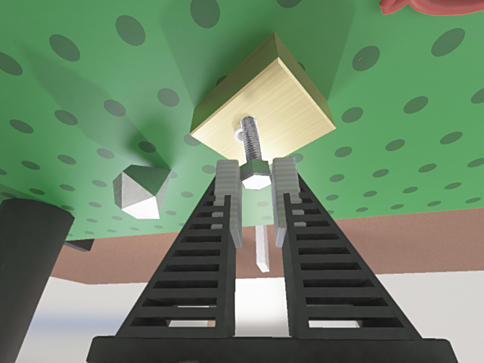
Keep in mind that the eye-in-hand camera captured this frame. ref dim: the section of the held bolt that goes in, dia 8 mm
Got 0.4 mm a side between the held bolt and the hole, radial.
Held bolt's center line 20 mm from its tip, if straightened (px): (249,152)
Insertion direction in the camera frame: [0.00, -0.83, 0.55]
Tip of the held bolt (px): (248,121)
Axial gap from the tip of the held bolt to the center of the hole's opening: 7 mm
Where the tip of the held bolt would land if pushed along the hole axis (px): (248,112)

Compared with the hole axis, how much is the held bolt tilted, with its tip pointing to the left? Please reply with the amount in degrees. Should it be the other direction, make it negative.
+5

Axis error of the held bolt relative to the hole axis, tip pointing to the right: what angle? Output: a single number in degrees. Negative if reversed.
-5
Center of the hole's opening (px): (245,136)
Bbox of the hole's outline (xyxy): [237, 130, 252, 141]
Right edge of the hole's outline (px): (252,136)

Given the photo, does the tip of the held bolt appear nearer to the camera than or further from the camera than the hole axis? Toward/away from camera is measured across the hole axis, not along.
Nearer

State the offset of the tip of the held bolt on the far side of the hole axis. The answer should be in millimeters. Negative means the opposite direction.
-17
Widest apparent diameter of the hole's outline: 15 px
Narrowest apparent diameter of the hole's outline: 11 px
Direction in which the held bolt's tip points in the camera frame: [-0.08, -0.87, 0.48]

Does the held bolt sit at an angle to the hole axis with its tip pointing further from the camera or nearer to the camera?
Nearer

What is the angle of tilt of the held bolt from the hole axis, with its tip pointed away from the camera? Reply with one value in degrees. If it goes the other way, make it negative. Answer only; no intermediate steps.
-5
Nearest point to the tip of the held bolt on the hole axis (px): (245,144)
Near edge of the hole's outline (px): (244,130)
